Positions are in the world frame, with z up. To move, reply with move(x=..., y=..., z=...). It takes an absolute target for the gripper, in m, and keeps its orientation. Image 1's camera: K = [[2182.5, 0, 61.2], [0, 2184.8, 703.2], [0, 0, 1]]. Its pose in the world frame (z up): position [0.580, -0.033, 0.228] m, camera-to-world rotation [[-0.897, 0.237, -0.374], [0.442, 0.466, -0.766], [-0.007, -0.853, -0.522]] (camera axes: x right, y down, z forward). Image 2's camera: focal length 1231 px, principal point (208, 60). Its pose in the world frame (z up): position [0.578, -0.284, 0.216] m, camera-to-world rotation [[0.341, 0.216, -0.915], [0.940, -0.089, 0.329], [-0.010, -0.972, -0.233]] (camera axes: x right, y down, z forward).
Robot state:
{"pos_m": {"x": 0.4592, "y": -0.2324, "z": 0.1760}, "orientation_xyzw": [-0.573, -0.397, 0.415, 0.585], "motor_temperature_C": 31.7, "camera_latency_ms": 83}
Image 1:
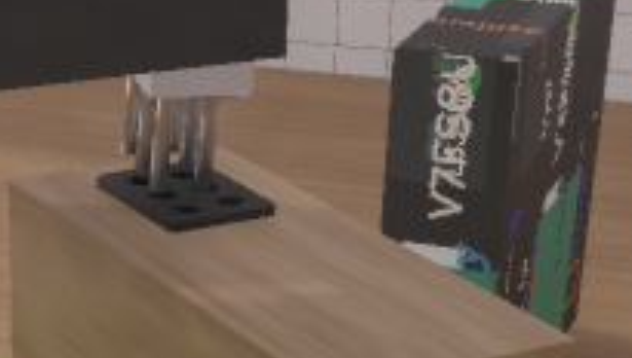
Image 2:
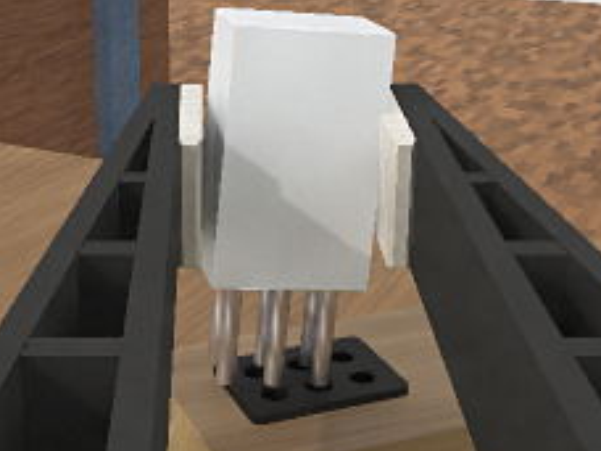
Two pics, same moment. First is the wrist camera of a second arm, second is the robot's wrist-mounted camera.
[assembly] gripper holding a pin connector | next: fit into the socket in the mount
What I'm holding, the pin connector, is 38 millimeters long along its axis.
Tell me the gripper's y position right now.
-0.2324 m

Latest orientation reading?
[-0.573, -0.397, 0.415, 0.585]

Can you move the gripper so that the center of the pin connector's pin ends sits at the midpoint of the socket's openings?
move(x=0.4595, y=-0.2276, z=0.1750)
